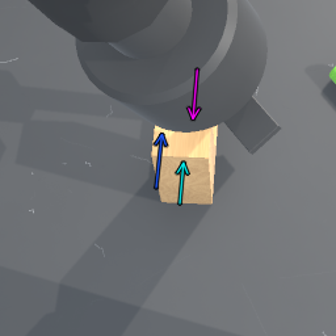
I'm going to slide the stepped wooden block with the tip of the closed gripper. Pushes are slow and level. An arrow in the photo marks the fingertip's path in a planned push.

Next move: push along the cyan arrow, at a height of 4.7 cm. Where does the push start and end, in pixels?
From [179, 203] to [183, 163]

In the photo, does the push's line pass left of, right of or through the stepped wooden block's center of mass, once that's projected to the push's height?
Through it

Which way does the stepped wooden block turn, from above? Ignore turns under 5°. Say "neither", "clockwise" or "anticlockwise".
neither
